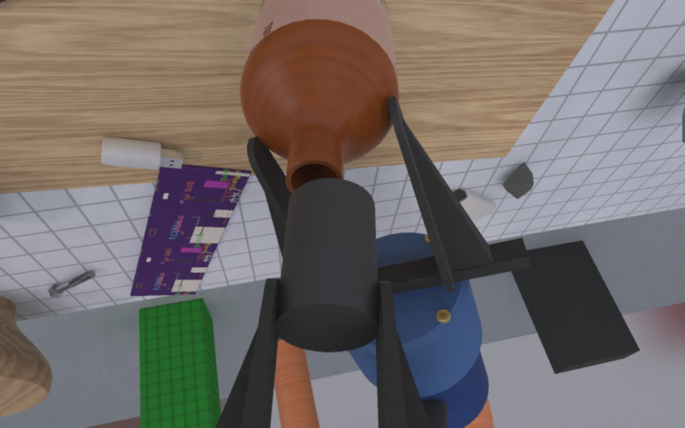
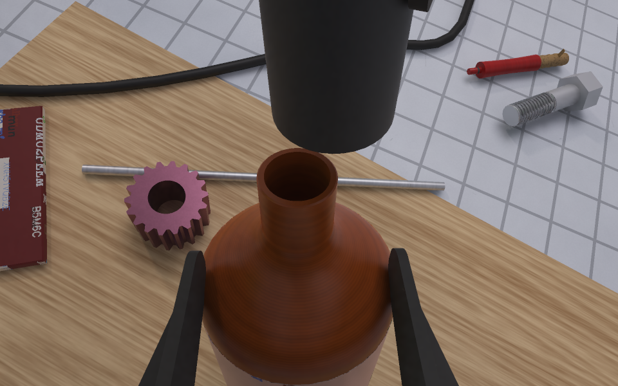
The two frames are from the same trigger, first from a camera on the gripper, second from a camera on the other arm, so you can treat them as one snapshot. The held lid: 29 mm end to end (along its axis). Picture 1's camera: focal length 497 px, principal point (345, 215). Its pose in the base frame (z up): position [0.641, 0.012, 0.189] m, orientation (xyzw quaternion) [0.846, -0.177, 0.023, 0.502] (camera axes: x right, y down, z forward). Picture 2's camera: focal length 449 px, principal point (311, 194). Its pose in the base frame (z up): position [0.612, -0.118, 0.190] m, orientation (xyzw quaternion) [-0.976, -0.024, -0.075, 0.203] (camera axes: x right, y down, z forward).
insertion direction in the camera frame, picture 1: [0.00, -0.72, 0.70]
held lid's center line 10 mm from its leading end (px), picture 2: (334, 54)
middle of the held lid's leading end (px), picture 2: (332, 109)
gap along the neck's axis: 12.4 mm
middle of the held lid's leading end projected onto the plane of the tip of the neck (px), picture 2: (328, 165)
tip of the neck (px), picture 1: (314, 182)
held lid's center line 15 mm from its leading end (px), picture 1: (329, 264)
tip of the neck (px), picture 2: (297, 175)
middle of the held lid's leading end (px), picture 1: (331, 207)
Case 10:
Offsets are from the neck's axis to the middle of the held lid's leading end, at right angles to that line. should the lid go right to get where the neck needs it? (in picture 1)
no
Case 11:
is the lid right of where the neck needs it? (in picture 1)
yes
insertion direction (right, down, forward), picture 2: [-0.02, 0.64, 0.76]
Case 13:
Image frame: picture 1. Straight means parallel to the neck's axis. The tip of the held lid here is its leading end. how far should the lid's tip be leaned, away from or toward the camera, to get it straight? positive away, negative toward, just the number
+4°
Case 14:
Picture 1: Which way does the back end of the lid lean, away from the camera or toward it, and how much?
Away from the camera, 4 degrees.
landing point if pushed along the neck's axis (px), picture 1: (332, 169)
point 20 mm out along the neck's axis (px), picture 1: (310, 245)
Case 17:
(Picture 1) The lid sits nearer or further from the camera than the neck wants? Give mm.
Nearer, 4.2 mm.
